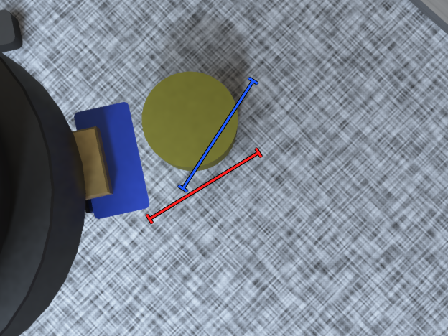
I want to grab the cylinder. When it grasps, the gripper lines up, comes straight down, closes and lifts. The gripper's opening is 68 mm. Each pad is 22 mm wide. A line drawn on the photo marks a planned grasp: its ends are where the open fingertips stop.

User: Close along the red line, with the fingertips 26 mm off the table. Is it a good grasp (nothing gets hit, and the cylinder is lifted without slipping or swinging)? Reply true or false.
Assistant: false
